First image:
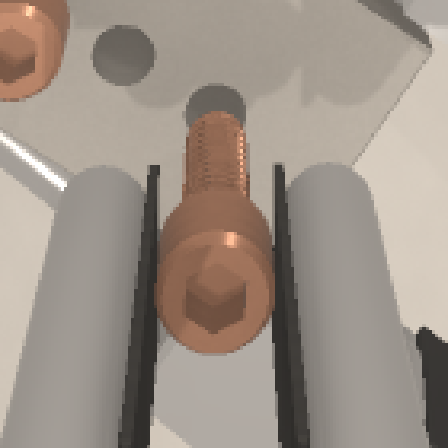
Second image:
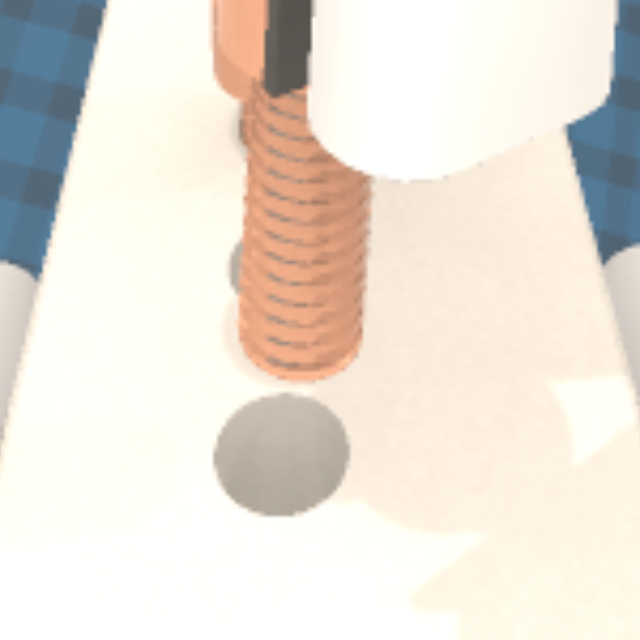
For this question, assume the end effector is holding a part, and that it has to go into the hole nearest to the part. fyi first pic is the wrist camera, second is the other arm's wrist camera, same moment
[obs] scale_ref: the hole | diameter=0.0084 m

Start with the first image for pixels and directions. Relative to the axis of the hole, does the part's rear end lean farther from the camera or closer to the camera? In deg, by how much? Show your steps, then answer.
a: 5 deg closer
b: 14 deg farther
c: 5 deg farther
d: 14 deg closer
If it were straight, the part would be seen about 35° from end-on
It's seen about 30° from end-on
Its rear end leans 35 - 30 = 5° closer to the camera, so its tip points farther from the camera
Answer: a

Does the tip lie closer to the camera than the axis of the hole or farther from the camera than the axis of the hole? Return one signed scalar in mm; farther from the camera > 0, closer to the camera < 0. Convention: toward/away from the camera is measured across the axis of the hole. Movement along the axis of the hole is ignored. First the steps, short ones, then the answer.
The first image: tip at (216, 141), hole at (215, 114)
The second image: tip at (300, 334), hole at (281, 452)
Let g be the gap along the axis, d the offset away from the first image's camera, and s the offset to the right in the first image
s ≈ 0.1 mm
In the first image it looks 2.9 mm out along the axis: 0.56 g + 0.83 d = 2.9
In the second image it looks 5.7 mm out along the axis: 0.7 g - 0.38 d - 0.61 s = 5.7
Solving: g = 7.4 mm, d = -1.5 mm
Answer: -1.5
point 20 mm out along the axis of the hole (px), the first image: (215, 226)
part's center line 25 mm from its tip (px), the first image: (215, 283)
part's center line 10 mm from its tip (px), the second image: (309, 181)
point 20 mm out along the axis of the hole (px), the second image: (276, 158)
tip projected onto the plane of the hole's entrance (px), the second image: (301, 440)
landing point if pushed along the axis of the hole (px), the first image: (216, 103)

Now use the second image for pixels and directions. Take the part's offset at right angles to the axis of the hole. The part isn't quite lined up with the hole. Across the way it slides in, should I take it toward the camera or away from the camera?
toward
